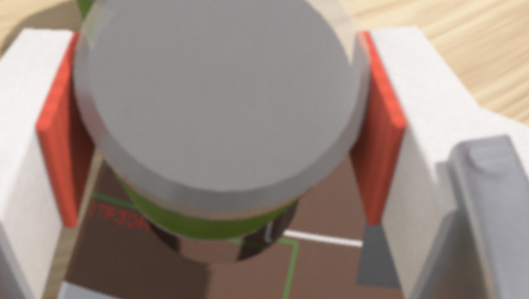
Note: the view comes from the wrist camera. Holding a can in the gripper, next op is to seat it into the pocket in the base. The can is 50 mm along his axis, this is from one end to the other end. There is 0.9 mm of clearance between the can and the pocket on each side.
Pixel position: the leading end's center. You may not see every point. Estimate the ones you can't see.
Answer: [210, 154]
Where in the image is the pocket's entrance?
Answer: [219, 185]
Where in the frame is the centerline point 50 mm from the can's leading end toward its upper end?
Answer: [225, 55]
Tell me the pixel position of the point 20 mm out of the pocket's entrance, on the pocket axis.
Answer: [224, 167]
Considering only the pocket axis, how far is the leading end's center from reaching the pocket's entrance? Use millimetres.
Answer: Can't tell exactly when looking along the axis: probably 20 to 34 mm. A side view would help.
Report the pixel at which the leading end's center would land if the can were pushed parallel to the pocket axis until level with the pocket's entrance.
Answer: [207, 175]
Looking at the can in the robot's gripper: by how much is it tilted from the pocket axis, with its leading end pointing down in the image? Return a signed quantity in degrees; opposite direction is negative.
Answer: 0
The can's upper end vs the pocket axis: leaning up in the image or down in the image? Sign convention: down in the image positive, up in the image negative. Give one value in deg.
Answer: 0
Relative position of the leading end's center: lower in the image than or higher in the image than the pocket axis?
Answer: Higher
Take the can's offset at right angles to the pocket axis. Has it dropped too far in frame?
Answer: No
